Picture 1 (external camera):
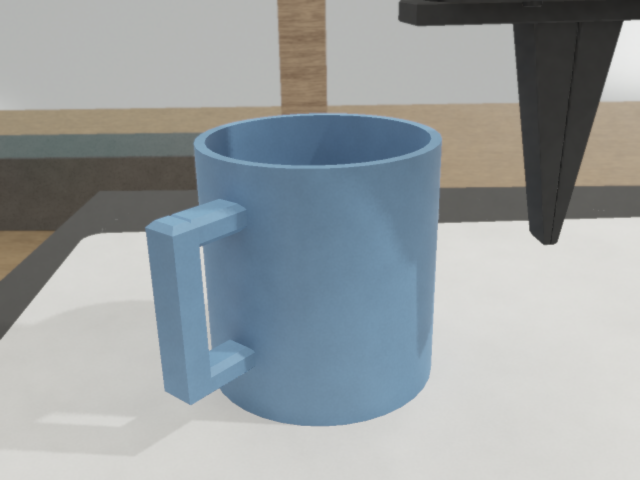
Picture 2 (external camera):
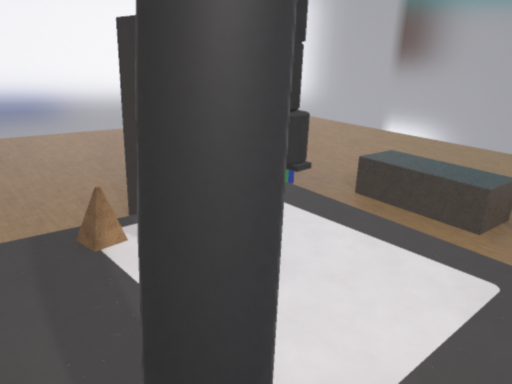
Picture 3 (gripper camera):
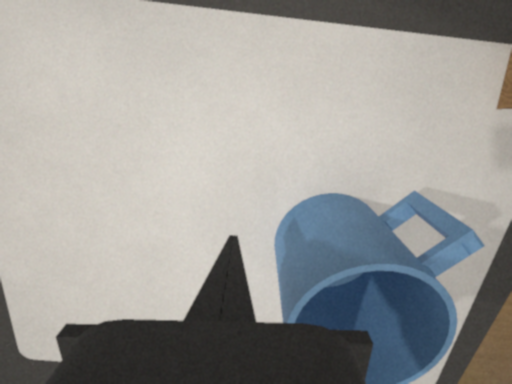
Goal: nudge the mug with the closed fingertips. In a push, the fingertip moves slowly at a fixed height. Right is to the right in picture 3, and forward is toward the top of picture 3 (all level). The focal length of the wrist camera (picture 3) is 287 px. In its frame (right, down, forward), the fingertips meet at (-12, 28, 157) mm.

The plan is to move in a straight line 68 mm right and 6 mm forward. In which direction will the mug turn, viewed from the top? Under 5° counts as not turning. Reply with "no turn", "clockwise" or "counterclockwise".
clockwise
